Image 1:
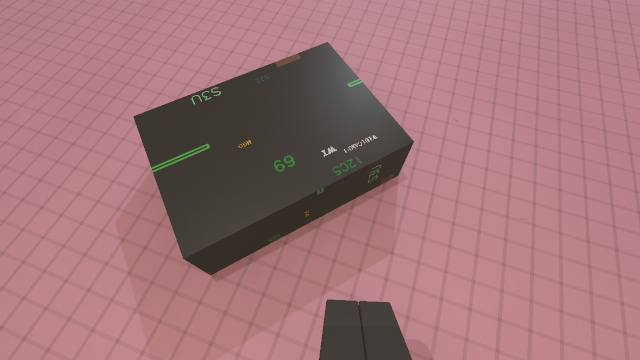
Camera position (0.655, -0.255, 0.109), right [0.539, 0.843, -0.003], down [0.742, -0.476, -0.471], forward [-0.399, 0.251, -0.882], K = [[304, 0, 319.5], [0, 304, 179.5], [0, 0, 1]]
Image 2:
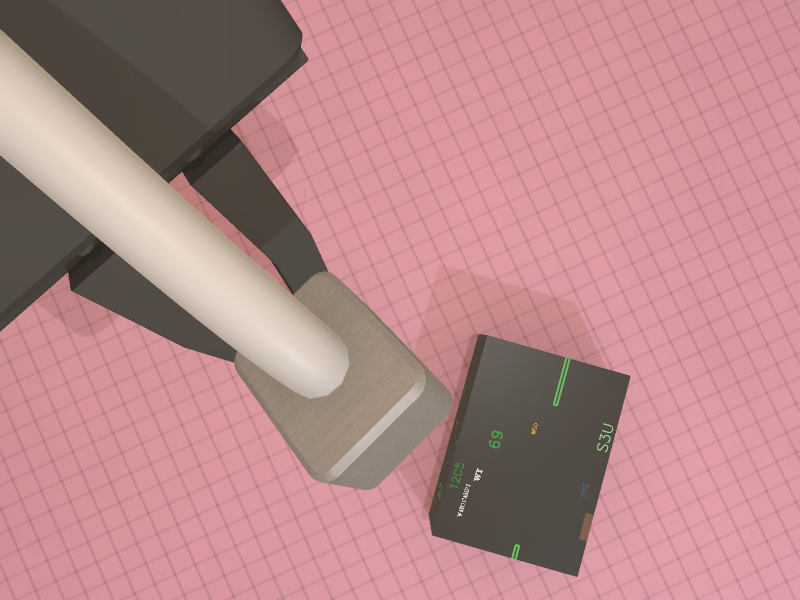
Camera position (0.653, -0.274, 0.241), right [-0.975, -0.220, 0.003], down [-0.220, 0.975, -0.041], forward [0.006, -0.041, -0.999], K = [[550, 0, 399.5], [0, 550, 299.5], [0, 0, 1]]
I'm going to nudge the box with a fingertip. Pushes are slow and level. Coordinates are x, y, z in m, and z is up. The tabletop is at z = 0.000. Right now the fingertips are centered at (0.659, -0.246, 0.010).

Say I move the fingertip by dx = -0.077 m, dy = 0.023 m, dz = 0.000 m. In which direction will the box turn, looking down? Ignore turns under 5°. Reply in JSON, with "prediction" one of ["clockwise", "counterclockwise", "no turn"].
{"prediction": "counterclockwise"}

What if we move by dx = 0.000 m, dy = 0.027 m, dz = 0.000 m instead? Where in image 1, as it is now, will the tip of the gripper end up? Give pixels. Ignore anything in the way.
(426, 282)

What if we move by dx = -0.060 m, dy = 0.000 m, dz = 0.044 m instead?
(228, 96)
